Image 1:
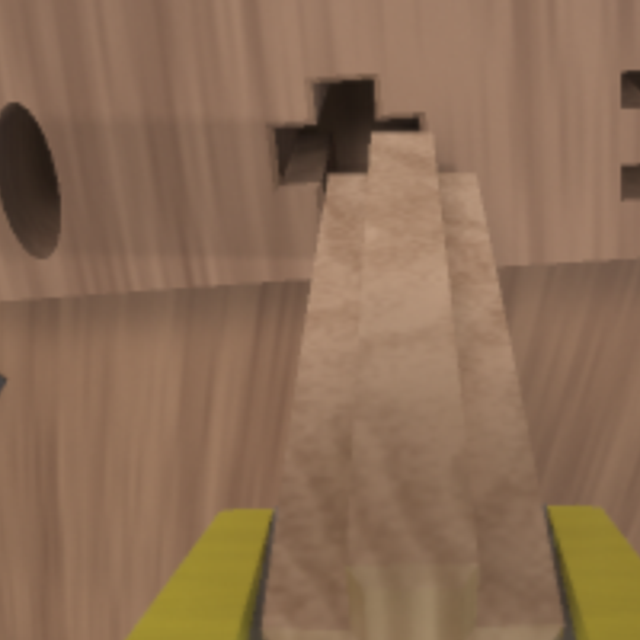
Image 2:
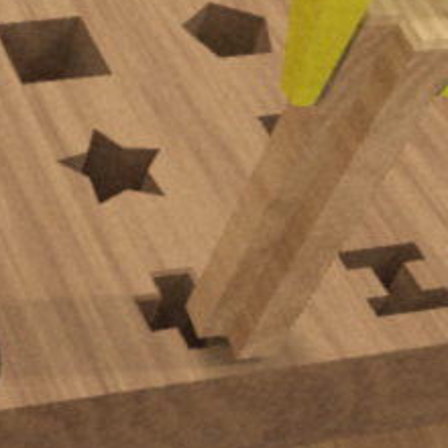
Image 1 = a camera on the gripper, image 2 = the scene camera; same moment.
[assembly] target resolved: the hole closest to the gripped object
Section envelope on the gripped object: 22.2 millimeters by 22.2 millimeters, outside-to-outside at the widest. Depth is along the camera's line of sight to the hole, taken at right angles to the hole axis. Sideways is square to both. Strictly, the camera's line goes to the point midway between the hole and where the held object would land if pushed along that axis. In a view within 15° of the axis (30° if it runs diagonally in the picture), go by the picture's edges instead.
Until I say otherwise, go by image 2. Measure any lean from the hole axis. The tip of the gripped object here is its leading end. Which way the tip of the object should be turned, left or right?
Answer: It should be turned to the right.
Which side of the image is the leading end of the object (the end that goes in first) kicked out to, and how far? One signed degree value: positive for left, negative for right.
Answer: 3°
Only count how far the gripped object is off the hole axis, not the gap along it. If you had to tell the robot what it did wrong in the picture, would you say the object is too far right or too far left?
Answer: I'd say it's too far right.
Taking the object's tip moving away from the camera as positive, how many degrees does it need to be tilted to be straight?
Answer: -3°
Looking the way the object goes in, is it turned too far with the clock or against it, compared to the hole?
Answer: With it
